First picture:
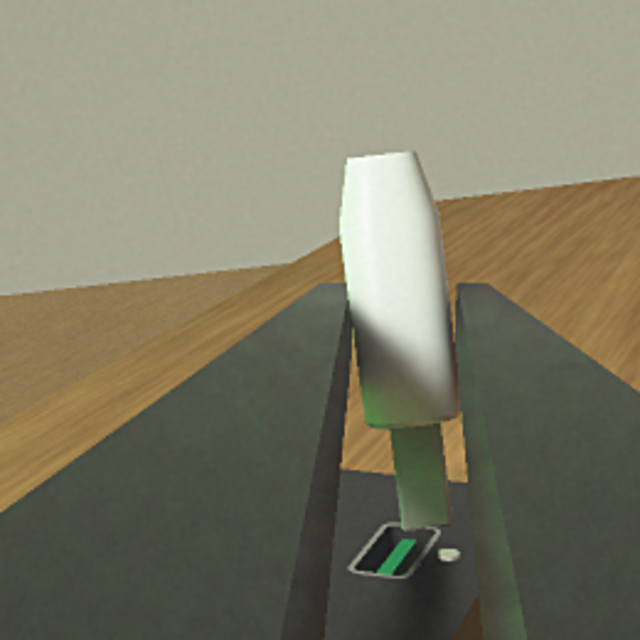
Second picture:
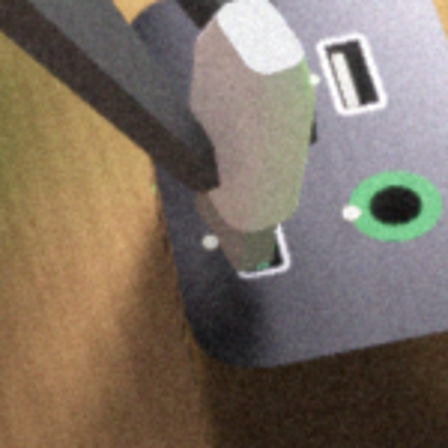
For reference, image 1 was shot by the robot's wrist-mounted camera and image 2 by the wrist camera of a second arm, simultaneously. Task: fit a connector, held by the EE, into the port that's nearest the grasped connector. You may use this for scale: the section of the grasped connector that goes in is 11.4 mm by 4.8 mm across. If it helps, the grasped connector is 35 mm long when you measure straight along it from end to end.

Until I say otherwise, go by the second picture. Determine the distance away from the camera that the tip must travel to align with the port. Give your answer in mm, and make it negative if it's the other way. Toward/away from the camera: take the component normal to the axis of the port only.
2
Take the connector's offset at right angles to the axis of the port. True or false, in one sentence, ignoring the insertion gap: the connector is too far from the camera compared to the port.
False, it is not too far from the camera.
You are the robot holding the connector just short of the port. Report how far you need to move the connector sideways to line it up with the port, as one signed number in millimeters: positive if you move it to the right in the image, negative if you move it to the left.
+2 mm
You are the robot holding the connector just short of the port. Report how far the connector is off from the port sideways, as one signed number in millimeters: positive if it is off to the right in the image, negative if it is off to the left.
-2 mm
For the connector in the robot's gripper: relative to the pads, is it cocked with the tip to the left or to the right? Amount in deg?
Left, 7°
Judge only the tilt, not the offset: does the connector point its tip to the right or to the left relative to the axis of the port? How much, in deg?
Left, 10°
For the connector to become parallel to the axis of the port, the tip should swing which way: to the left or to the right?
Right
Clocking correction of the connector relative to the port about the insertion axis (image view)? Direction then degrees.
CW 17 deg
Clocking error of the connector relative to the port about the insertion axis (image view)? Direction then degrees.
CCW 17 deg
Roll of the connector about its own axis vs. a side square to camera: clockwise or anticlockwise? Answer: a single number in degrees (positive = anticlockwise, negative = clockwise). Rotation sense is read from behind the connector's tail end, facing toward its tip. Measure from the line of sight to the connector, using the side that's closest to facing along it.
34
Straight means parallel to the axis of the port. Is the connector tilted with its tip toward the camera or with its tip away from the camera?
It's tilted 6° with its tip away from the camera.
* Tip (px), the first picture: (427, 514)
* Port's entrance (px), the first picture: (396, 549)
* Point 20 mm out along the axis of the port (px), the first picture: (395, 354)
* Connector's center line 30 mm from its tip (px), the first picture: (389, 211)
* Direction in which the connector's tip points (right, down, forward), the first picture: [0.12, 0.98, 0.12]
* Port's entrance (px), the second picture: (255, 234)
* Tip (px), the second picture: (233, 232)
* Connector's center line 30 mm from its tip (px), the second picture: (255, 67)
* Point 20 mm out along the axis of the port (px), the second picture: (238, 120)
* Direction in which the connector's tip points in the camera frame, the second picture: [-0.04, 0.66, 0.75]
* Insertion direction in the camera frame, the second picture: [0.14, 0.71, 0.69]
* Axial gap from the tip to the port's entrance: 3 mm
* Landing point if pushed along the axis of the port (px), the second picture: (236, 250)
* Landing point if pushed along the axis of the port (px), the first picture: (426, 545)
